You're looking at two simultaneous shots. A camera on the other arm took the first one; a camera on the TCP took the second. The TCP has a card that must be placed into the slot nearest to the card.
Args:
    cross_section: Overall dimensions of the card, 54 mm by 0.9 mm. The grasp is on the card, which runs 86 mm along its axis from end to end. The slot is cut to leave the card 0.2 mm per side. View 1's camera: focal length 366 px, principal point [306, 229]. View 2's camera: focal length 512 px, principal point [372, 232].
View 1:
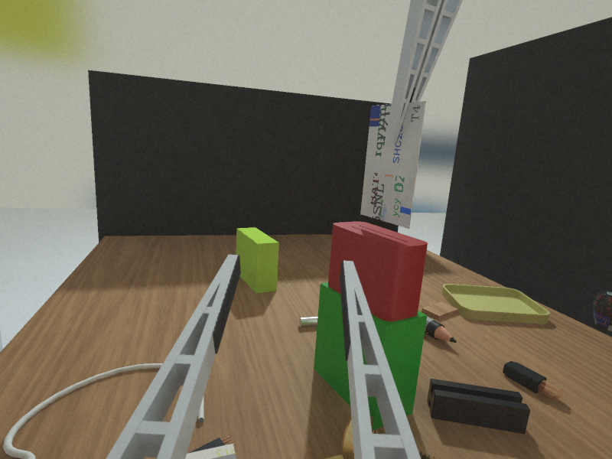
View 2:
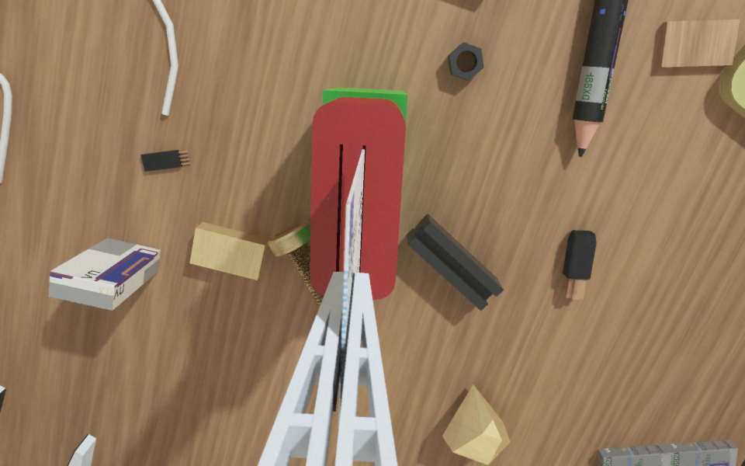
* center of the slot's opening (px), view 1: [381, 233]
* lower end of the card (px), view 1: [382, 220]
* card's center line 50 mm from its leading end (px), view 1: [390, 154]
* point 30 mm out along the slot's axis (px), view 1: [385, 194]
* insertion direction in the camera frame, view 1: [-0.06, 0.97, 0.22]
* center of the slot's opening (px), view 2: [361, 214]
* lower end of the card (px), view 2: [360, 220]
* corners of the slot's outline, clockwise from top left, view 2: [362, 148], [365, 148], [360, 275], [357, 275]
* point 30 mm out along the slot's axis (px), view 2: [357, 236]
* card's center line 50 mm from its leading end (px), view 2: [352, 267]
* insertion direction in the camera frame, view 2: [0.02, -0.29, 0.96]
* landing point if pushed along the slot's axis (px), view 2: [361, 214]
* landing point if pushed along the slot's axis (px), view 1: [381, 233]
